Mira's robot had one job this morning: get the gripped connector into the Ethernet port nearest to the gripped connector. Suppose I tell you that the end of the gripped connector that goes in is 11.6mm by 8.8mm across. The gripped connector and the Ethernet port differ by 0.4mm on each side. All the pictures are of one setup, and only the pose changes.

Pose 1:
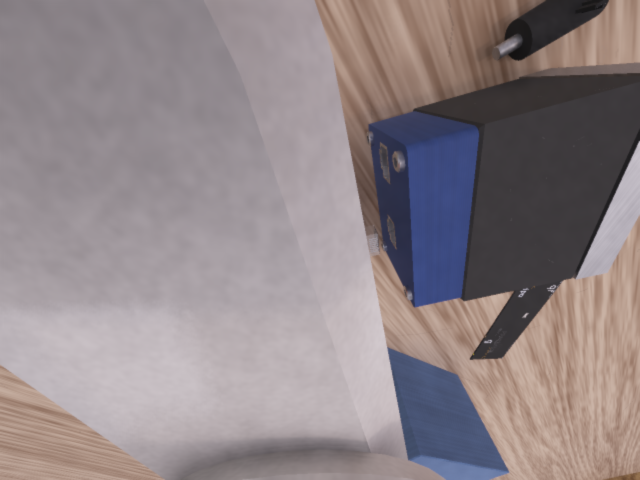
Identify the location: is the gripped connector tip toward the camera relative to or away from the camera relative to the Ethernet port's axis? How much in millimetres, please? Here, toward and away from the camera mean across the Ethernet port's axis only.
6.4 mm toward
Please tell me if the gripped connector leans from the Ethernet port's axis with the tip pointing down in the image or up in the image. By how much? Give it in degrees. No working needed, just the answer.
1° down
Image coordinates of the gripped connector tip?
(376, 239)
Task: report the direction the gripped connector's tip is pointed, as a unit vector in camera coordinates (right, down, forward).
[0.97, -0.22, -0.07]
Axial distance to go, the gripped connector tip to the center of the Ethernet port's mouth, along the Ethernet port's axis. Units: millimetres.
8.5 mm

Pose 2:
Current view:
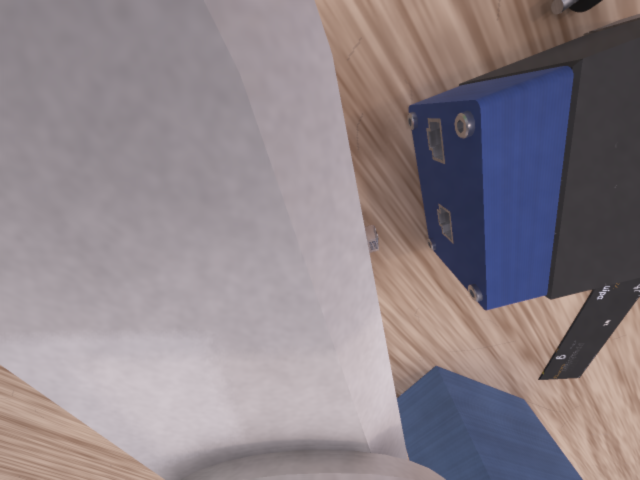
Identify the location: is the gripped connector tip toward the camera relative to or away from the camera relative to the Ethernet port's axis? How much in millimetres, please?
4.2 mm away
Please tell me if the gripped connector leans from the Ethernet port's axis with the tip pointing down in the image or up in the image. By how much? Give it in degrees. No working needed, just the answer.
3° down
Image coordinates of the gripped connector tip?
(376, 237)
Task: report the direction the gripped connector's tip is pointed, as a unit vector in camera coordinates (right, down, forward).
[0.96, -0.25, -0.11]
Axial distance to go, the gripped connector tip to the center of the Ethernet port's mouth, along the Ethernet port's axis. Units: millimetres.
27.3 mm

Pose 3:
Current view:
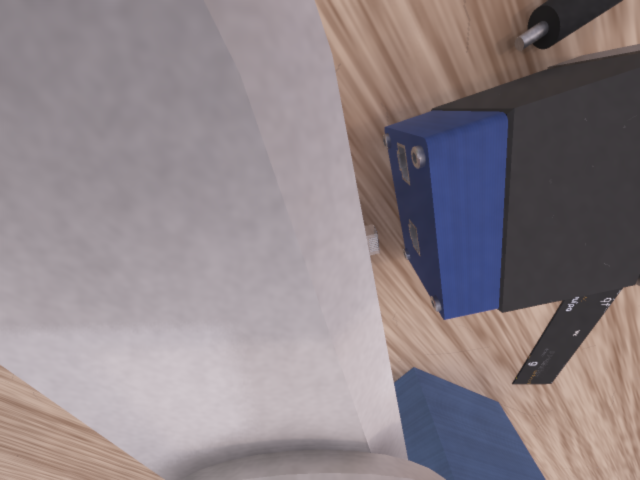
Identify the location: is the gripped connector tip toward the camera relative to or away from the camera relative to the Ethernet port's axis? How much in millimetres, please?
1.3 mm toward
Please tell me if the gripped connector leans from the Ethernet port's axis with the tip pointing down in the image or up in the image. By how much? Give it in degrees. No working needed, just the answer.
2° down
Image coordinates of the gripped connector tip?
(376, 238)
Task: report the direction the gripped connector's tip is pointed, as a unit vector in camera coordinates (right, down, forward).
[0.97, -0.24, -0.09]
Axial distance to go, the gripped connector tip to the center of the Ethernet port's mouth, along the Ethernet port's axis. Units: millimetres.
15.6 mm

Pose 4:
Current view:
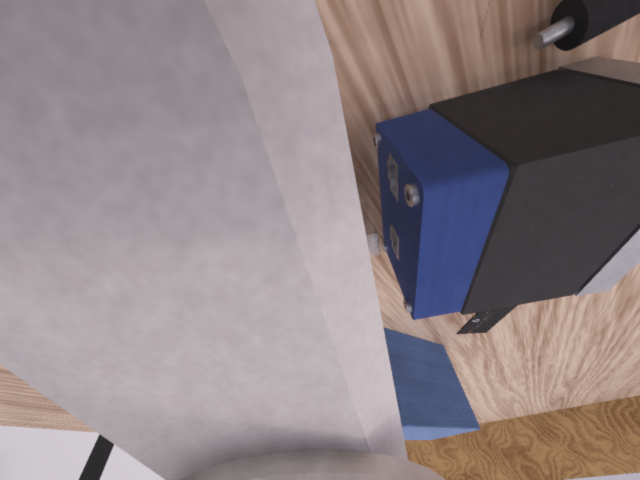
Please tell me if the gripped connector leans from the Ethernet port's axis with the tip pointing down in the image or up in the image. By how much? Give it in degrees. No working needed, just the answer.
0°
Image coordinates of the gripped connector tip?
(376, 240)
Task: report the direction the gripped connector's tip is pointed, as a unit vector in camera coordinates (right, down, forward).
[0.97, -0.22, -0.06]
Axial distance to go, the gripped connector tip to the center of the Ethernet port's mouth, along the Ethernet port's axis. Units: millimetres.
7.4 mm

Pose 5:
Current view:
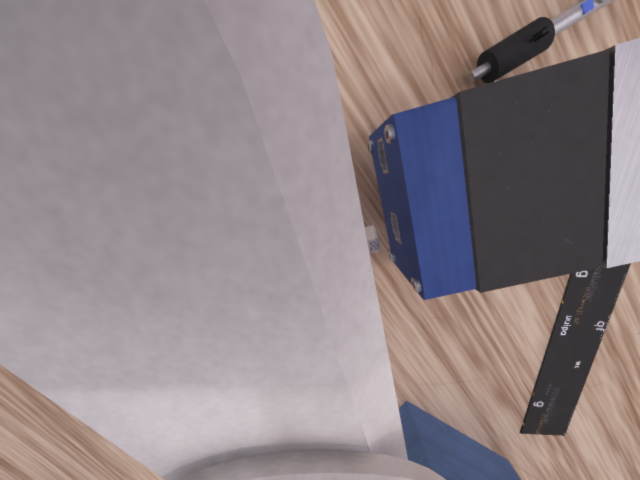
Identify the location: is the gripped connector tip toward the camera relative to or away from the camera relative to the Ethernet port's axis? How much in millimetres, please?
7.7 mm toward
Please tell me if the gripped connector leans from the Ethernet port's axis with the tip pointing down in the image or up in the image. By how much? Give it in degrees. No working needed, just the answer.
0°
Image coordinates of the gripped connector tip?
(376, 238)
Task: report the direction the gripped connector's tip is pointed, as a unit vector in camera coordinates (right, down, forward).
[0.97, -0.24, -0.09]
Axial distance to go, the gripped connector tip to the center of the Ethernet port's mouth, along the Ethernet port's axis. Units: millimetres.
10.9 mm

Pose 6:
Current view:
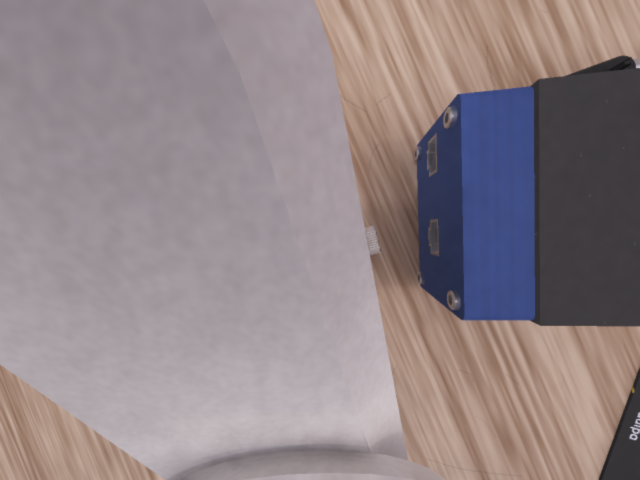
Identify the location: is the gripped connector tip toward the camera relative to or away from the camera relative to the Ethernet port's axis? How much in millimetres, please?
4.7 mm away
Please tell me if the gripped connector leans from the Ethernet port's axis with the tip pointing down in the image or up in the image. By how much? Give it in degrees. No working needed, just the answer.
12° up
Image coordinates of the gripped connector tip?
(376, 238)
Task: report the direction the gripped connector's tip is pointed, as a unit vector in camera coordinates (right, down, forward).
[0.97, -0.24, -0.09]
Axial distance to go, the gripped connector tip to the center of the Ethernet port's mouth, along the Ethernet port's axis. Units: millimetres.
22.4 mm

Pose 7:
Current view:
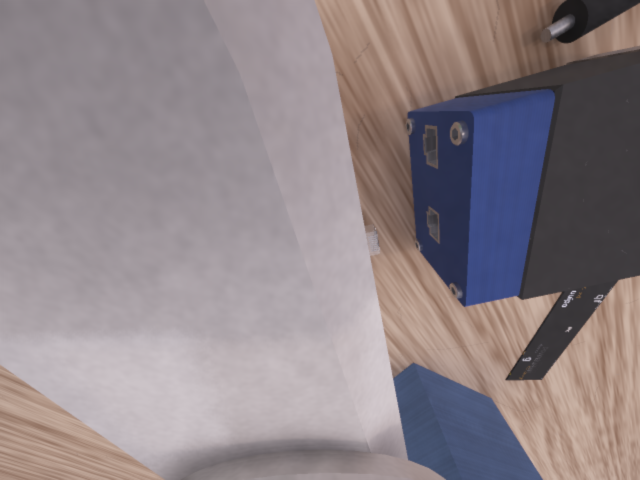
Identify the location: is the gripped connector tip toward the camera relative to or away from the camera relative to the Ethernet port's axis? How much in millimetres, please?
0.0 mm
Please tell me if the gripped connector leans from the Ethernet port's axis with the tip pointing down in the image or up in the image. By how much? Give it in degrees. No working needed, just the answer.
0°
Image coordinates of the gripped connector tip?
(376, 238)
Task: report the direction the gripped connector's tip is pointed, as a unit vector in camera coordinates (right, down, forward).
[0.97, -0.24, -0.09]
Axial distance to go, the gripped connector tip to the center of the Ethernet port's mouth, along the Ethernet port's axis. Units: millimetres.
24.9 mm

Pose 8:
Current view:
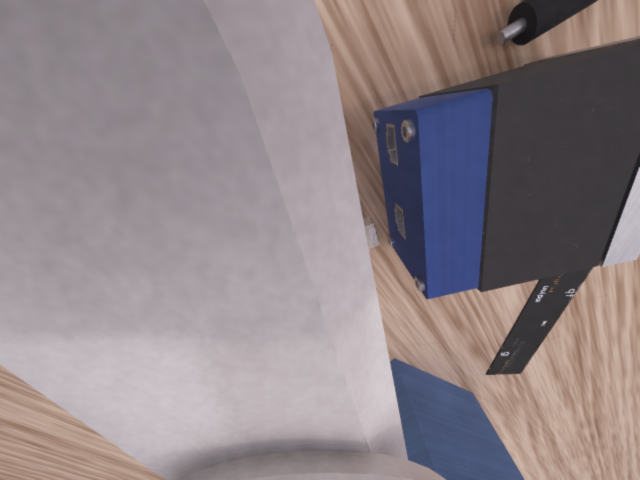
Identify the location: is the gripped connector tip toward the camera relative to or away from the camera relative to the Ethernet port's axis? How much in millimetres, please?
2.2 mm toward
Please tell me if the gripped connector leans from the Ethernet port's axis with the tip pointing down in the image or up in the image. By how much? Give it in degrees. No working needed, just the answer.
7° up
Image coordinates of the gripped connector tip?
(374, 230)
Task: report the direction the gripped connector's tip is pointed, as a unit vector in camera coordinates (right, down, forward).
[0.93, -0.35, -0.10]
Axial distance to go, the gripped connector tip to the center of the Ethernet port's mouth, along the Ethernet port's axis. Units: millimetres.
12.2 mm
